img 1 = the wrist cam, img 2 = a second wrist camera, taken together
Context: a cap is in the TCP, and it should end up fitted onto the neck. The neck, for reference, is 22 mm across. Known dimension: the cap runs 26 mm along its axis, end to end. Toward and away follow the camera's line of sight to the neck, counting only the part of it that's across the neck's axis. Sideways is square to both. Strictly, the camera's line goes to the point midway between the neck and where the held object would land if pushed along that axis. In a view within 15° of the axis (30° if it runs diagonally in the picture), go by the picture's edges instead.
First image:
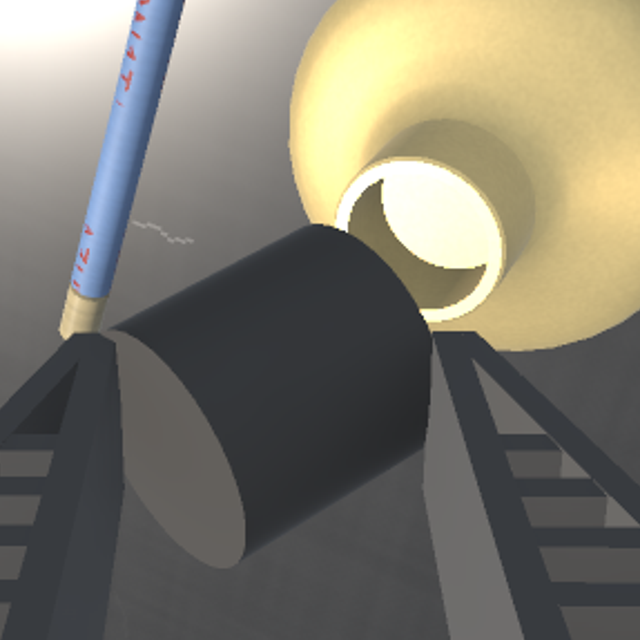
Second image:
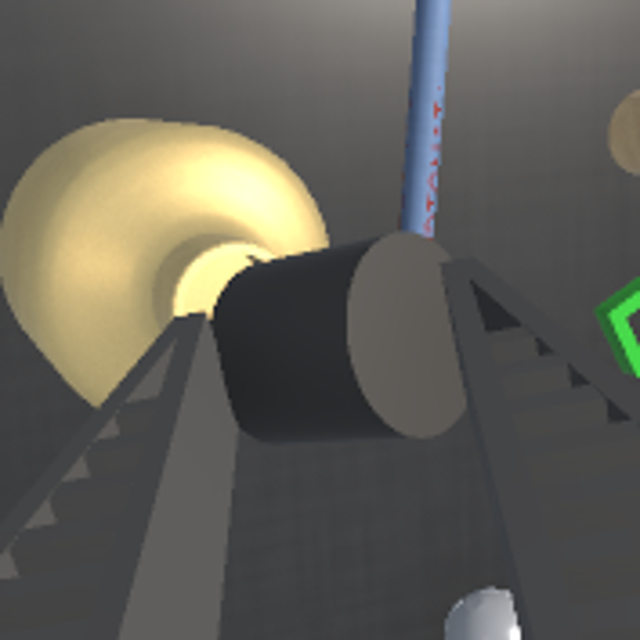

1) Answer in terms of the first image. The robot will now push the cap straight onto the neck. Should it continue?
No. Swing the cap's rear end 18.5° right and 22.5° toward the camera, pivoting on its leading end. Move the cap 2 mm left and 3 mm away from the camera. Then guide it straight on.

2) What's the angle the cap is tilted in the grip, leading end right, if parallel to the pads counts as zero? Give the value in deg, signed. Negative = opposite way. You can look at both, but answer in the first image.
51.9
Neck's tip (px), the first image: (416, 243)
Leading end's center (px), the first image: (360, 338)
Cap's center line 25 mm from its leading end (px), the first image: (172, 446)
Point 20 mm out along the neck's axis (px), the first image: (354, 318)
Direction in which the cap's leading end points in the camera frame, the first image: [0.80, -0.45, 0.39]
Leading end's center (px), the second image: (276, 353)
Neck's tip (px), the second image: (236, 307)
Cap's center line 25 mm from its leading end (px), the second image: (410, 335)
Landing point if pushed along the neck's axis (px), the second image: (220, 320)
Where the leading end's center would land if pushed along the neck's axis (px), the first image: (441, 238)

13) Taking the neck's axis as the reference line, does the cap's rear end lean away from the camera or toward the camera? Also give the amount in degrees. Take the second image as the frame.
Away, 14.2°

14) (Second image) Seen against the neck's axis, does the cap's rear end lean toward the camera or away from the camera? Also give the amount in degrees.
Away, 14.2°
